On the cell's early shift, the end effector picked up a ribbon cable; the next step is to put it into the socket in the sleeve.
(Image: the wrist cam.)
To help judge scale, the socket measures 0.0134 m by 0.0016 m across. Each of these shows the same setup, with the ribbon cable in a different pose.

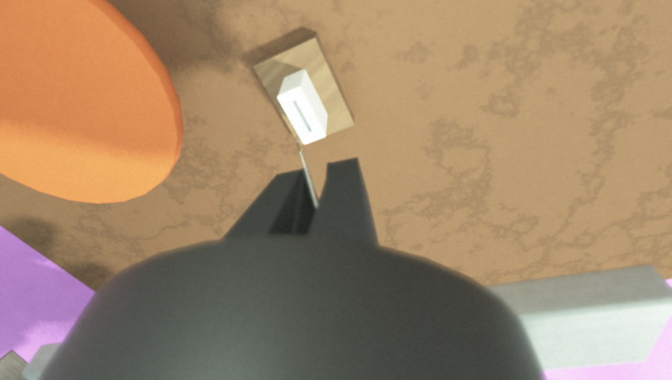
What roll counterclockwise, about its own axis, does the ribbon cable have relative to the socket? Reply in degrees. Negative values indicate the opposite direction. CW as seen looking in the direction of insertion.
-9
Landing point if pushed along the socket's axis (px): (308, 117)
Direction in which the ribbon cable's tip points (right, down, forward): [-0.21, -0.53, 0.82]

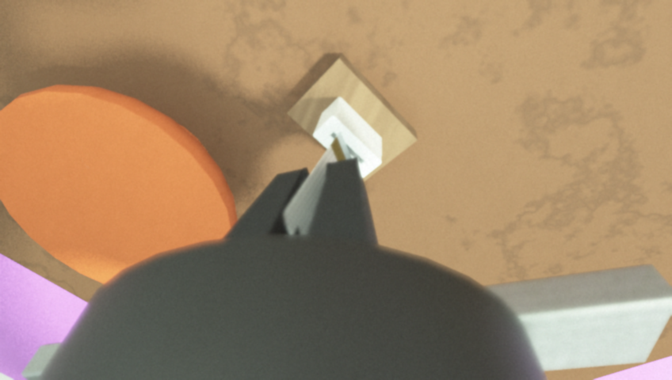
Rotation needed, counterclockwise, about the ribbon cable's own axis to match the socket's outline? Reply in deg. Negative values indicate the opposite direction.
24
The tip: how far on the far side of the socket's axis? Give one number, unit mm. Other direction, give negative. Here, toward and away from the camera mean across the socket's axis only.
0
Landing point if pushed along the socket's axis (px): (347, 148)
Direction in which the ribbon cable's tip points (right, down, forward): [0.29, -0.53, 0.80]

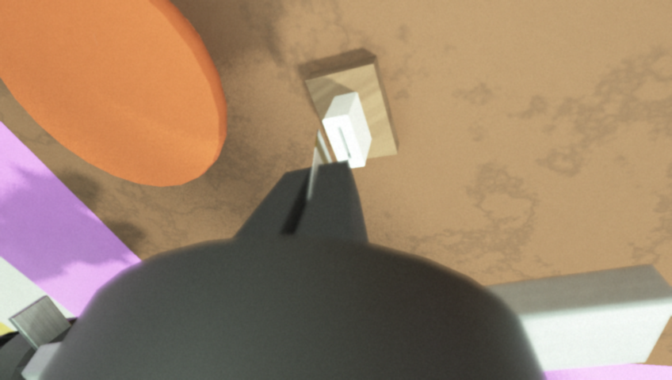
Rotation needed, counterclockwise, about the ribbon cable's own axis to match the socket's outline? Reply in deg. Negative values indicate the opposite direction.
0
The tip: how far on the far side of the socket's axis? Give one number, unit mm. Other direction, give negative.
-7
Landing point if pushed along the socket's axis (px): (335, 121)
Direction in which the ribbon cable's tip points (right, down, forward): [0.03, -0.62, 0.78]

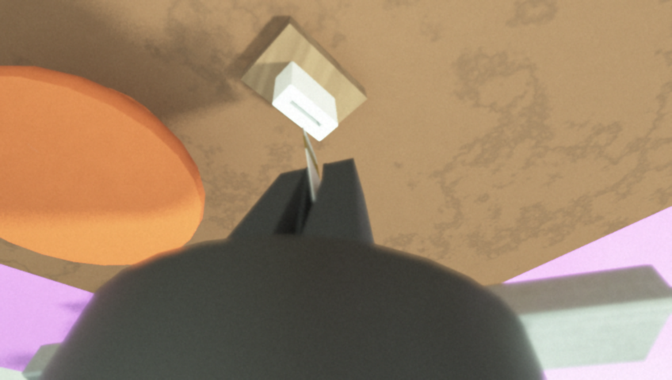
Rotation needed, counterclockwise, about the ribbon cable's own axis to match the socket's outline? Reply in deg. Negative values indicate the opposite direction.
29
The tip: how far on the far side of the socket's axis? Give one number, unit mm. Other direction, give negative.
1
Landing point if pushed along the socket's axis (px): (308, 118)
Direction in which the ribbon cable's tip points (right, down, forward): [-0.15, -0.70, 0.69]

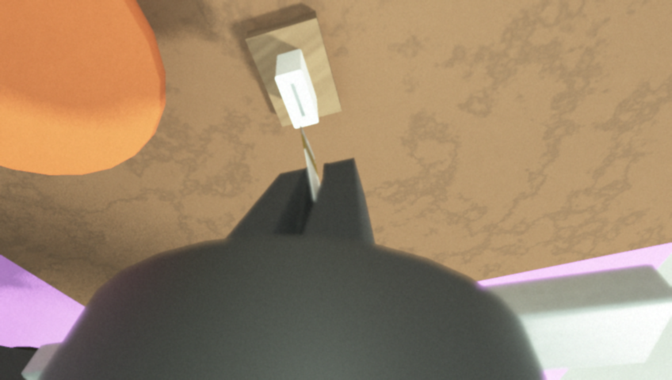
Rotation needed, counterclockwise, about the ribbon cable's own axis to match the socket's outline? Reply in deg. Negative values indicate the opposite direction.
-1
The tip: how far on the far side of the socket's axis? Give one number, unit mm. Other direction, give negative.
-1
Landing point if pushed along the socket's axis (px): (305, 99)
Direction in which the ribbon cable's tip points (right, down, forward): [-0.18, -0.74, 0.65]

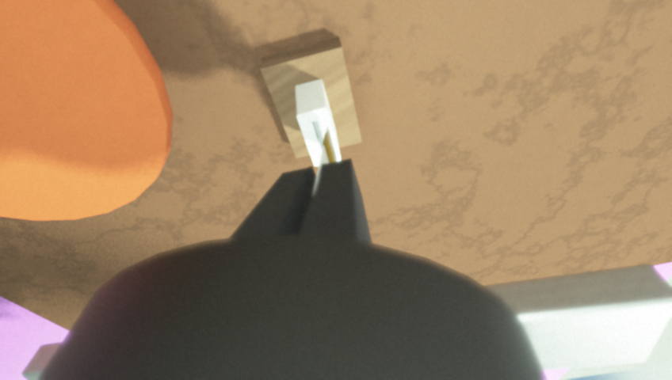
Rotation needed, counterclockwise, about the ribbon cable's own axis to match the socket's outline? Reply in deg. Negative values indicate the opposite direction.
0
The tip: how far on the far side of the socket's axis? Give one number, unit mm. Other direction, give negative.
-1
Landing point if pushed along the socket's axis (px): (330, 133)
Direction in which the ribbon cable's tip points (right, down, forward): [0.09, -0.68, 0.73]
